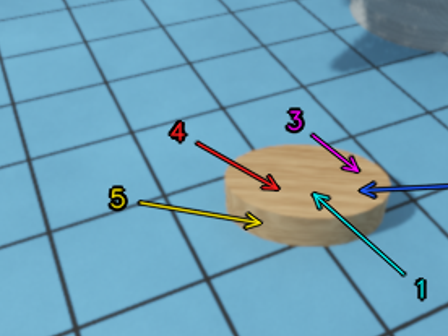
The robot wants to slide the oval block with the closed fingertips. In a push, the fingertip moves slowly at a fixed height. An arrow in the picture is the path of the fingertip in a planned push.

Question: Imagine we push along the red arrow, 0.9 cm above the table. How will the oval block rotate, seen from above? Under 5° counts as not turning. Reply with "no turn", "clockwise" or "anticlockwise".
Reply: anticlockwise
